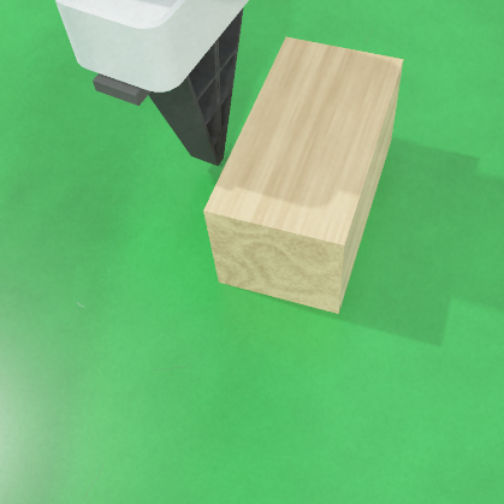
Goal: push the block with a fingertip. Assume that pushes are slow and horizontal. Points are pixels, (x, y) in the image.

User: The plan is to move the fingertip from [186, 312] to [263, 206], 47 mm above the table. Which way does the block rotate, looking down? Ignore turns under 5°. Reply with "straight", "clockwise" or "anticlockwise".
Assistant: straight
